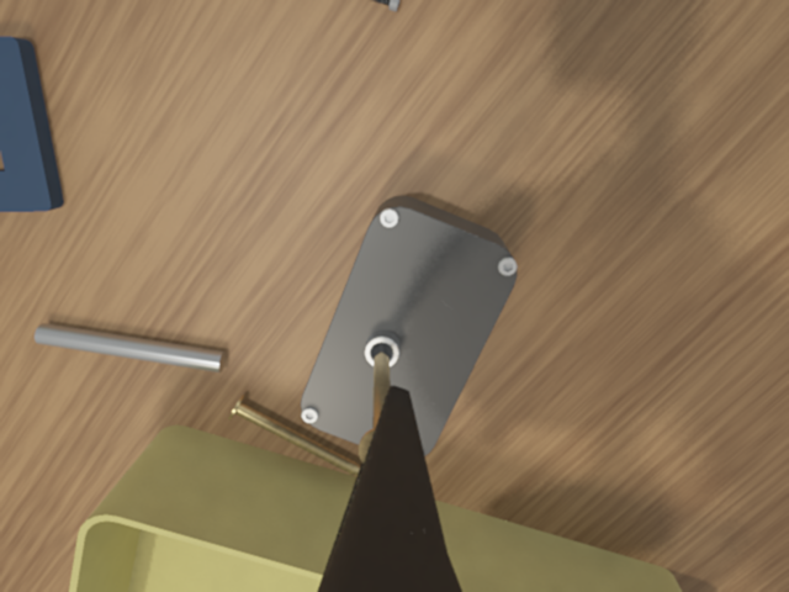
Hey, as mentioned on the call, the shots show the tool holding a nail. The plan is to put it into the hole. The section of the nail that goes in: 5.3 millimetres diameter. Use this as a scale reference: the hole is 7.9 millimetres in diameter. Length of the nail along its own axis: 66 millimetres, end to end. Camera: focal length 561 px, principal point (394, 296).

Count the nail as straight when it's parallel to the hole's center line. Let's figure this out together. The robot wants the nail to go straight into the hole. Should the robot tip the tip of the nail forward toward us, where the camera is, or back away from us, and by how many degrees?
Forward toward us, 4.1 degrees.

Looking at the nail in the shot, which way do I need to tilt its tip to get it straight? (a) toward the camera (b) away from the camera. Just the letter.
a

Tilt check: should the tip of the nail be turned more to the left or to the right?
right
